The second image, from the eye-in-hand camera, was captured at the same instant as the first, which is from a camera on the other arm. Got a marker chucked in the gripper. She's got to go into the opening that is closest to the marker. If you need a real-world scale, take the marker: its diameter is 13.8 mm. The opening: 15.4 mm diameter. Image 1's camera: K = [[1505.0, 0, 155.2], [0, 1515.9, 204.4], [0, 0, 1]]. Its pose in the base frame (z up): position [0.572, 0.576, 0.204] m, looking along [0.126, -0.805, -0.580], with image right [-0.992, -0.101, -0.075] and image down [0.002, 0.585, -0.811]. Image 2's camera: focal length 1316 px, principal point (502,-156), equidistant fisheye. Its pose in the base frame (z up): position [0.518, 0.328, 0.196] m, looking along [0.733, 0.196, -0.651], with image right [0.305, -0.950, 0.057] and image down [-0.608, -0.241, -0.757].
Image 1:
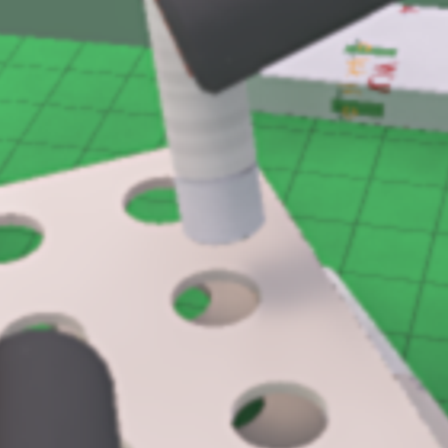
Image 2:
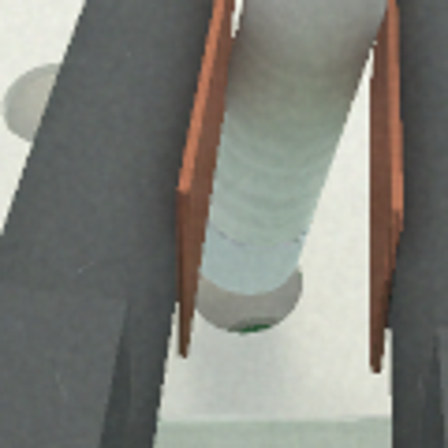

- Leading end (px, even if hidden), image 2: (243,250)
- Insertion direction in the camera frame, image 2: [-0.06, 0.76, 0.65]
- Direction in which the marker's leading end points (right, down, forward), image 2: [-0.29, 0.75, 0.60]
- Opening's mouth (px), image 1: (215,297)
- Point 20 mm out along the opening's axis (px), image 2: (229,200)
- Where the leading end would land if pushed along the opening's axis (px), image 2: (252,300)

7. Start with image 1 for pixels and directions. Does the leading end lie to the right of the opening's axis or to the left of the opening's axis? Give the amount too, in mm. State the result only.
Right, 2.2 mm

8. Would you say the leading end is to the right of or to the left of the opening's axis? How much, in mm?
Right, 2.2 mm

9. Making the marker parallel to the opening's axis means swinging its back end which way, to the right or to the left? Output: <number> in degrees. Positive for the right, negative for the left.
4.9

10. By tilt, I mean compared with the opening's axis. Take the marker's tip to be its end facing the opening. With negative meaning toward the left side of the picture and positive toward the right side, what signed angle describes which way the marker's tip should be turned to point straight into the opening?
-4.9°

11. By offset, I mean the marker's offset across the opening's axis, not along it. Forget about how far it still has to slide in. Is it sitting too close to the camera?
No

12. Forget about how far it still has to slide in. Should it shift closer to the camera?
Yes
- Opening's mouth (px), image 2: (245,283)
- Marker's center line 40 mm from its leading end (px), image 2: (302,43)
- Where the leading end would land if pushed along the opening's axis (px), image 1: (228,290)
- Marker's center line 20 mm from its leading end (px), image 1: (207,116)
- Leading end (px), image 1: (225,230)
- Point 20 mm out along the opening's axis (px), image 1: (209,200)

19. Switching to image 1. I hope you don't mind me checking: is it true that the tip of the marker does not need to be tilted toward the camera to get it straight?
Yes

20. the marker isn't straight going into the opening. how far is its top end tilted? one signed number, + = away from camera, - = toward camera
+13.0°
